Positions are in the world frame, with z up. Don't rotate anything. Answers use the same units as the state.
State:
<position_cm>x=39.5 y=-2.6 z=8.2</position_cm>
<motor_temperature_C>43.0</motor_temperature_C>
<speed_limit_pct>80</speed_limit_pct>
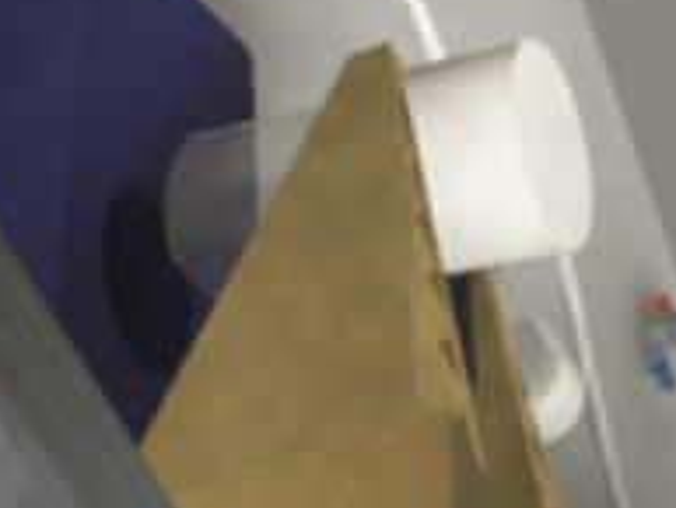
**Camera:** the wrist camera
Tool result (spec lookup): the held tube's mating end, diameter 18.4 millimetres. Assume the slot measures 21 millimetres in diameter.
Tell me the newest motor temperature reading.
43.0 C

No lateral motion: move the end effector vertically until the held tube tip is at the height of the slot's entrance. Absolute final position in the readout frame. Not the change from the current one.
x=39.5 y=-2.6 z=7.3

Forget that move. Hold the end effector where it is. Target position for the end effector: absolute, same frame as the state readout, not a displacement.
x=39.5 y=-2.6 z=8.2
